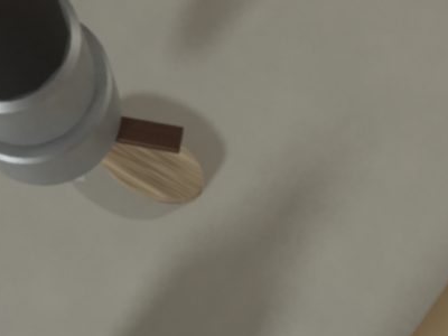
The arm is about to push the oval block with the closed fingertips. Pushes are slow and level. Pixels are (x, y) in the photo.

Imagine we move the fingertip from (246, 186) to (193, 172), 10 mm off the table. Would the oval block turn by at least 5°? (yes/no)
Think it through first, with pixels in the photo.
In the photo, it goes mostly left.
The center of mass is at (147, 161).
The push's line passes through the center of mass.
Pushing left, through the center of mass, slides it with almost no turn.
Answer: no
